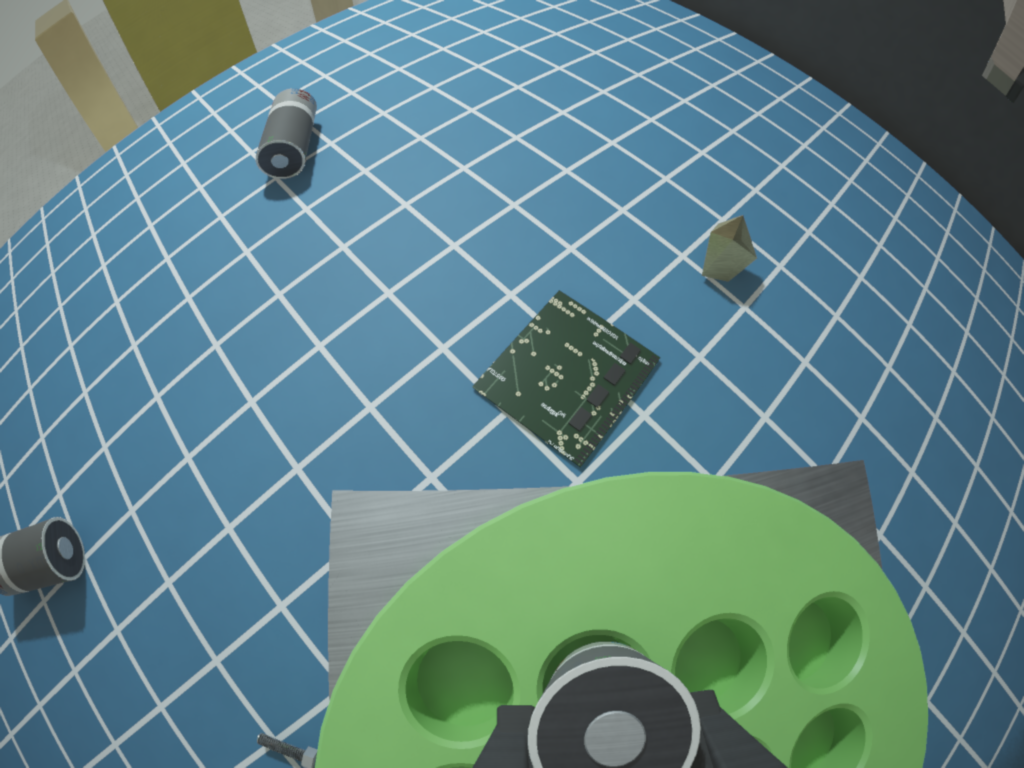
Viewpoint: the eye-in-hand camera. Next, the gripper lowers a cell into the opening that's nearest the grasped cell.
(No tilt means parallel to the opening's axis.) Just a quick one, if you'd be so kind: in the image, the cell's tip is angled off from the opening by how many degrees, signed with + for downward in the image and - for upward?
+2°
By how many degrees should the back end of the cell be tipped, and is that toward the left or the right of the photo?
8°, toward the right.
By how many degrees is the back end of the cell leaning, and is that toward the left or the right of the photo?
8°, toward the left.
